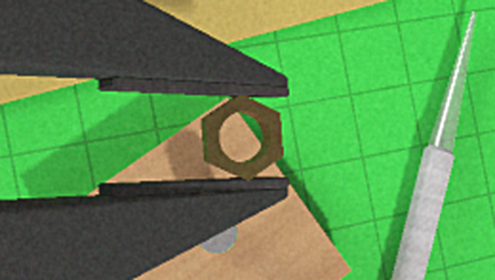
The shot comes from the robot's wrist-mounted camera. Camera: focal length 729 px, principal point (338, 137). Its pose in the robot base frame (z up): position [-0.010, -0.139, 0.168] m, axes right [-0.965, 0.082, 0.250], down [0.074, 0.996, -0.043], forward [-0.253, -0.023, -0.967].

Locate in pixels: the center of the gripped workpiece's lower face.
(238, 137)

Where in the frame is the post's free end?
(217, 233)

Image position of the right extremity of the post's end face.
(237, 233)

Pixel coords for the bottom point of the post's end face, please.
(217, 253)

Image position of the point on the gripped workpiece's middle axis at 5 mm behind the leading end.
(243, 137)

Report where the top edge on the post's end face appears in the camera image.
(217, 213)

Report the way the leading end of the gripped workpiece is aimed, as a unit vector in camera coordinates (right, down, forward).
[-0.31, 0.00, 0.95]

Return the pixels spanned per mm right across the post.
5.2

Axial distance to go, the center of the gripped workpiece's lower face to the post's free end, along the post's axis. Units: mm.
Can't tell exactly from nearly end-on: about 8 to 24 mm. A side view would settle it.

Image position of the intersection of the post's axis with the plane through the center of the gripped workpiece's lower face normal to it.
(224, 240)

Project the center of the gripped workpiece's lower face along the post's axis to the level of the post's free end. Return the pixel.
(230, 140)

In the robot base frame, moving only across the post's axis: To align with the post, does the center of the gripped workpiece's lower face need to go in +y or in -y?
+y

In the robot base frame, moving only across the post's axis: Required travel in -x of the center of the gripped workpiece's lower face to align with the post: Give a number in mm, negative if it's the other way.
-4

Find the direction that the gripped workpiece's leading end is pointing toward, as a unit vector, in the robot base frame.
[0.06, -0.05, -1.00]

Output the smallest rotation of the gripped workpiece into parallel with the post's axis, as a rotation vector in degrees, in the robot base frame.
[3, 3, 0]

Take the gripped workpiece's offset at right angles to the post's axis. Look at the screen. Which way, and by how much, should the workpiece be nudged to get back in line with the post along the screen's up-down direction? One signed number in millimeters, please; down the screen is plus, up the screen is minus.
+18 mm

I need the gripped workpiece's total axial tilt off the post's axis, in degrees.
4°
